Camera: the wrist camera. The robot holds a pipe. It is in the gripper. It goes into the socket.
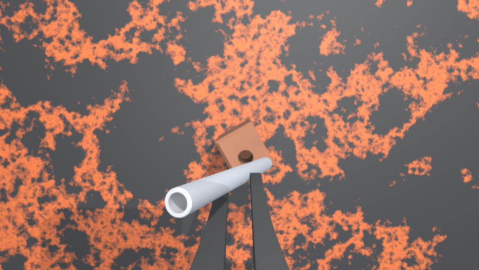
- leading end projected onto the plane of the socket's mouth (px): (264, 162)
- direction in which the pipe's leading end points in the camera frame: [0.29, 0.00, 0.96]
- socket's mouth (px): (245, 158)
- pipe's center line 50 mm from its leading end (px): (237, 176)
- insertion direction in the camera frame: [0.00, -0.08, 1.00]
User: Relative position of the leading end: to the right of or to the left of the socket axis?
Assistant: right
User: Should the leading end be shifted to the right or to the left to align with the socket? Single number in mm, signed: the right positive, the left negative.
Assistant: -10.5
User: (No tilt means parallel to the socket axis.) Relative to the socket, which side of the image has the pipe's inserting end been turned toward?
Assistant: Right
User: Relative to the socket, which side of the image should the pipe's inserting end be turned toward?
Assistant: Left
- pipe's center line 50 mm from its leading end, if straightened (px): (277, 188)
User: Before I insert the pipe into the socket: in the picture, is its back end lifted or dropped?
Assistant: Lifted
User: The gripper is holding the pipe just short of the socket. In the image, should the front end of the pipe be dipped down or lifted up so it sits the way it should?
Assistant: up
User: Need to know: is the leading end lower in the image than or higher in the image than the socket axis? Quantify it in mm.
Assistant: lower, 2.2 mm
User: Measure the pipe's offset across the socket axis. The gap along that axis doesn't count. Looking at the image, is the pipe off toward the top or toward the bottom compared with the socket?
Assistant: It's off toward the bottom of the image.
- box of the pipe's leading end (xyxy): [259, 157, 272, 170]
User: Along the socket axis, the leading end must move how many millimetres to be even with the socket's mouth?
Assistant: Hard to tell from nearly end-on: about 0 to 12 mm. A look from the side would settle it.
